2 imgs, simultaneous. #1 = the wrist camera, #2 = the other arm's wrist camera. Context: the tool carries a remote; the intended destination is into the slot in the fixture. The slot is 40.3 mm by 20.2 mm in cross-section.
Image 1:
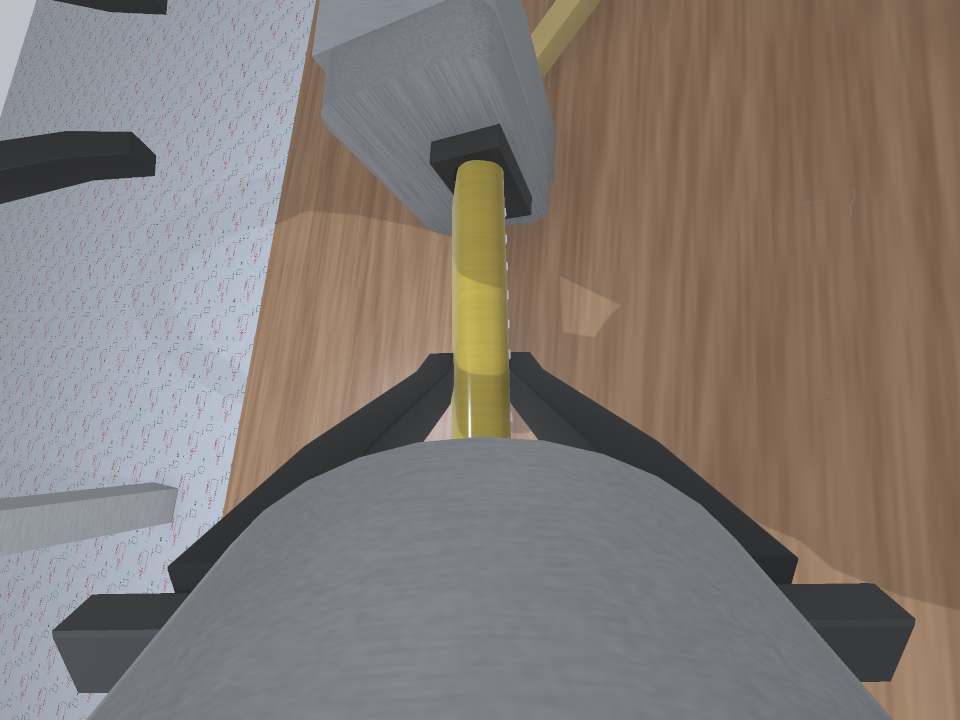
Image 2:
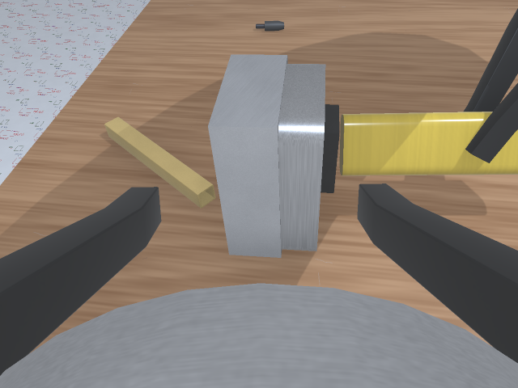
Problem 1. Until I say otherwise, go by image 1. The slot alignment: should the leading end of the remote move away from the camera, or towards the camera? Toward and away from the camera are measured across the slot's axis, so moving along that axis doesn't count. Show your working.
Image 1: leading end at (476, 191), slot at (485, 191)
Image 2: leading end at (341, 145), slot at (336, 150)
Let g be the gap along the axis, d the offset away from image 1's camera, and s the offset to the right in image 1
s ≈ -4.2 mm
In image 1 it looks -0.1 mm out along the axis: 0.83 g + 0.55 d + 0.01 s = -0.1
In image 2 it looks -3.3 mm across the axis (down is positive): 0.96 d - 0.27 s = -3.3
Solving: g = 3.0 mm, d = -4.6 mm
Answer: away
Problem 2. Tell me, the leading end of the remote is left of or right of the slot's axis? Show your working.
Leading end at (476, 191), slot at (485, 191)
Gap along the axis ≈ 3.0 mm
Pushed straight in, it lands at (476, 185)
Its miss has a component of 9.3 px left
Scale that way ≈ 2.2 px/mm
Offset = 9.3 / 2.2 = 4.2 mm
Answer: left
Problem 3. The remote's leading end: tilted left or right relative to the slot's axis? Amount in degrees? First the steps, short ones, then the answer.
Leading end at (476, 191)
50 mm back along its center line: (477, 297)
If it were straight, that would be at (470, 298)
The difference has a component of 7.3 px right
At about 2.35 px/mm, that's 7.3 / 2.35 = 3.1 mm
Its rear end leans asin(3.1 / 50) = 4° that way, so its leading end points left
Answer: 4° left
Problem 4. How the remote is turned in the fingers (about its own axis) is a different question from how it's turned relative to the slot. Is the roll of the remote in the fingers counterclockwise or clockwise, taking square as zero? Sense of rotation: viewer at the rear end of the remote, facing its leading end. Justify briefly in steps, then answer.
Across its leading end, its midline runs from (454, 189) to (497, 192)
Square in the fingers, that would run from (454, 191) to (497, 190)
So it's rolled about 9° clockwise
Answer: clockwise
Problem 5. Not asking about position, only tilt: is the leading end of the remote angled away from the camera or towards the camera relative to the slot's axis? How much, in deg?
1° away
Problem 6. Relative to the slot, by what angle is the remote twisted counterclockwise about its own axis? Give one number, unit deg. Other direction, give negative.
-31
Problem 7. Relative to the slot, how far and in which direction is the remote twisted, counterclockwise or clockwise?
It's twisted 31° clockwise.
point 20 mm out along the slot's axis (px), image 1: (483, 232)
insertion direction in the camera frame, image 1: [0.05, -0.99, 0.16]
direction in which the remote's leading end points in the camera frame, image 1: [-0.01, -0.98, 0.19]
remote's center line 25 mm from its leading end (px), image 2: (380, 144)
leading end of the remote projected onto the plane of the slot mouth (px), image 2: (337, 145)
